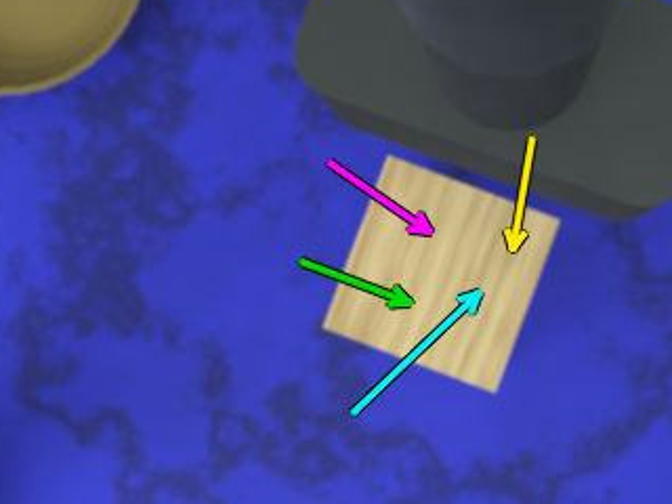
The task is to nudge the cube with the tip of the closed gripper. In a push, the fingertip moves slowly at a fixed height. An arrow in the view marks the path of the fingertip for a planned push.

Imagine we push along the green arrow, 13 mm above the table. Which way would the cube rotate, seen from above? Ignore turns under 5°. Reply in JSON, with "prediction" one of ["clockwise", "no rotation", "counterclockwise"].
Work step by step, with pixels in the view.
The push goes from (302, 262) to (408, 302).
In the view, it goes mostly right.
The center of mass is at (448, 275).
The push's line passes below the center of mass.
Pushing right, below the center of mass, turns it counterclockwise.
Answer: {"prediction": "counterclockwise"}
